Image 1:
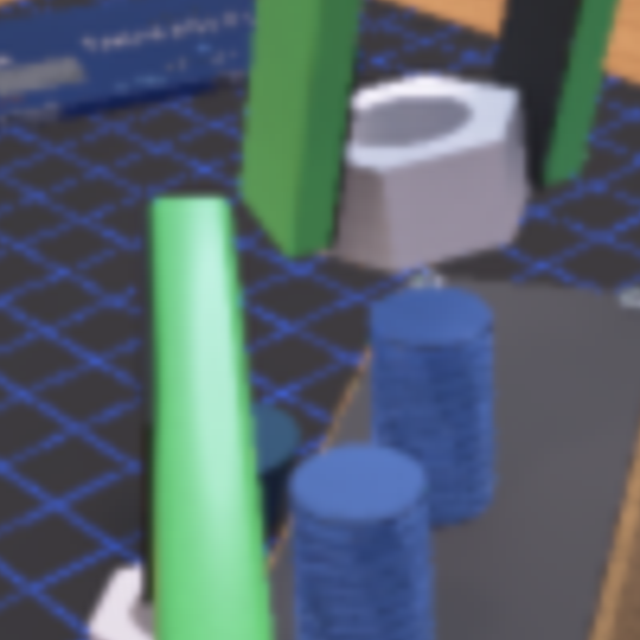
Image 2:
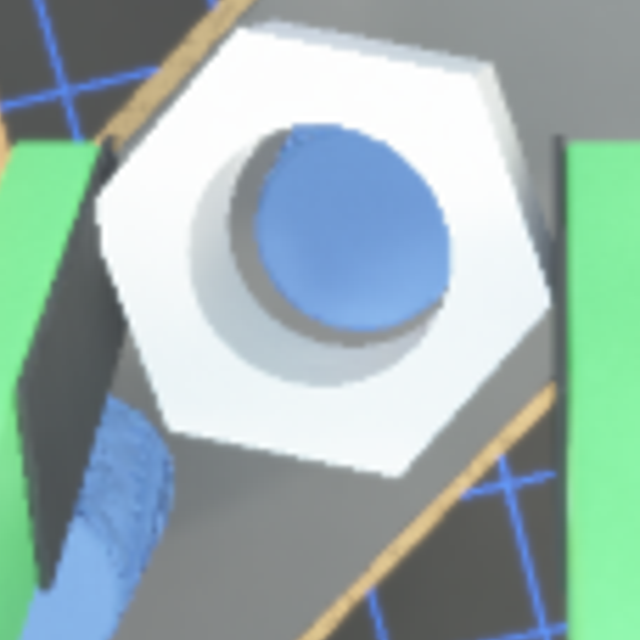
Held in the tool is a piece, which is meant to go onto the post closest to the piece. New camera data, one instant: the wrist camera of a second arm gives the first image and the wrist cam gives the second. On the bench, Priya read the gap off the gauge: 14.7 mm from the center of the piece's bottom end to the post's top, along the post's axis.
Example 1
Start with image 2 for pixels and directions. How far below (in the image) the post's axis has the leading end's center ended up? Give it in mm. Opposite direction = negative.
-3.6
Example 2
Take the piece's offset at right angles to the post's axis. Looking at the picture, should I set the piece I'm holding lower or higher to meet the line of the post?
lower
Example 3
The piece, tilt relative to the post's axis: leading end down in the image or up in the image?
Down
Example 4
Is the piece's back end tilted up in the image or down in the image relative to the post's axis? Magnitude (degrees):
5 deg up
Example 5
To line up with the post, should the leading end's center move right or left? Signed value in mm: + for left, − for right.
0.3
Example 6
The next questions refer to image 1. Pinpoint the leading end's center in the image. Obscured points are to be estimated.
[417, 221]
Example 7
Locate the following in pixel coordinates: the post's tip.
[430, 313]
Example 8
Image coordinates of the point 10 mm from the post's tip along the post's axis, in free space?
[429, 257]
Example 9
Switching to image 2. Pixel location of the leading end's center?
[349, 226]
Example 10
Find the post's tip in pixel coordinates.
[359, 230]
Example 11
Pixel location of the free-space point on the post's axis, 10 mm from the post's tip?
[351, 255]
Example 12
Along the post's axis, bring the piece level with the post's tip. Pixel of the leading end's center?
[362, 191]
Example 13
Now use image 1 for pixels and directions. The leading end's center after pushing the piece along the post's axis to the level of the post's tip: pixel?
[419, 303]
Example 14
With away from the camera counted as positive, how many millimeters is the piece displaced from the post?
3.3 mm
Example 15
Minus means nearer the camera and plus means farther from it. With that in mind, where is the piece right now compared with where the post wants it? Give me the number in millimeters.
+3.3 mm
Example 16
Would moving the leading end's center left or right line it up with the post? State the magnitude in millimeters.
1.6 mm right
